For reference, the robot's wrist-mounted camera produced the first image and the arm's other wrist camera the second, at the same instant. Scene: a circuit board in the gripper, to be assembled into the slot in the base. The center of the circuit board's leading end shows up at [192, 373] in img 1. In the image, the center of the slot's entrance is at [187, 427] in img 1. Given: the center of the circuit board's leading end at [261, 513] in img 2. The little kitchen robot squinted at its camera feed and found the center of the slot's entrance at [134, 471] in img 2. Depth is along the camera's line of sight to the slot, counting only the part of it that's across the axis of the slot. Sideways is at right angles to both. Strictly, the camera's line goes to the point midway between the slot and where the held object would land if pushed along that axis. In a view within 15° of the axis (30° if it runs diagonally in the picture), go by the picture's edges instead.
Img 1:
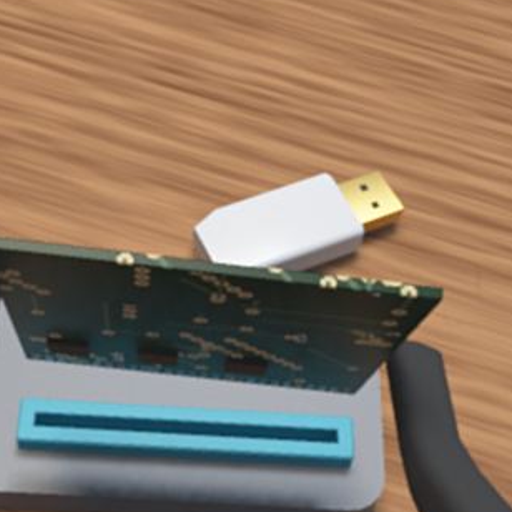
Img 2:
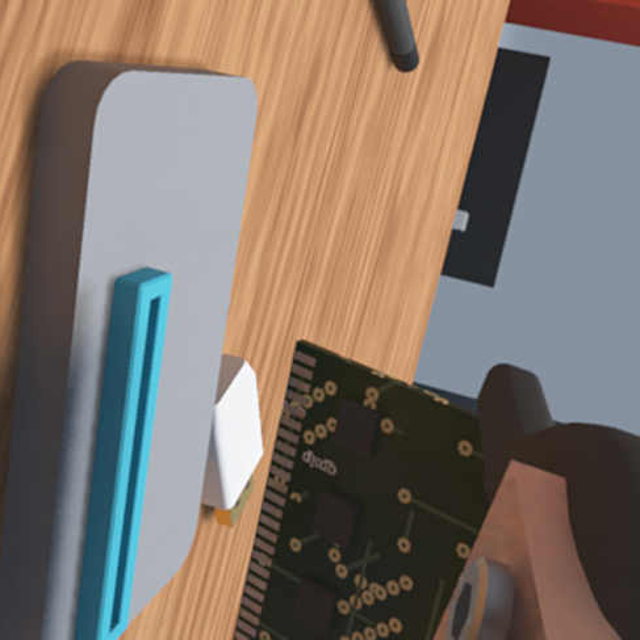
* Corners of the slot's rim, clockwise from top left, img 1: [35, 412], [337, 429], [338, 443], [33, 425]
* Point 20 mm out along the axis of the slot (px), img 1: [191, 376]
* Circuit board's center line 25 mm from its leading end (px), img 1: [200, 332]
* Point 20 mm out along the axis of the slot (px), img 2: [252, 509]
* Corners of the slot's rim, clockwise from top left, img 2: [151, 300], [161, 296], [119, 624], [109, 634]
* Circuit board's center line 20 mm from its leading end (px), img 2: [372, 575]
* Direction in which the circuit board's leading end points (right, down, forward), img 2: [-0.85, -0.28, 0.44]
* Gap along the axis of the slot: 21.7 mm
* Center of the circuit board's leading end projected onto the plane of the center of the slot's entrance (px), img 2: [133, 472]
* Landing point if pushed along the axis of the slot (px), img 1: [187, 429]

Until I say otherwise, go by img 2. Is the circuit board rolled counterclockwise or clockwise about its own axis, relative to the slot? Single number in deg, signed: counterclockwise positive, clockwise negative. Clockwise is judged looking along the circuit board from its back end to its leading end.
-3

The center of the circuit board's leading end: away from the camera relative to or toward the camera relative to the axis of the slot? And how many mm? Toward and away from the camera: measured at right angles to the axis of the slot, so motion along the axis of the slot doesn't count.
Toward, 0.2 mm

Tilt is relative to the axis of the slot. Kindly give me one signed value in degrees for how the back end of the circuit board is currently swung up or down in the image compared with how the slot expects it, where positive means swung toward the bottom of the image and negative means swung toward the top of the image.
+9°

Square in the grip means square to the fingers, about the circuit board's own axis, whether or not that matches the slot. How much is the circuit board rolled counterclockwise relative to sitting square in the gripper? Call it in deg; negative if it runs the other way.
0

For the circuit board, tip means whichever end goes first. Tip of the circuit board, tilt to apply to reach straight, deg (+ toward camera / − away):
12°

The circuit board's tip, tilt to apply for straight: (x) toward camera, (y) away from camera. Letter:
x
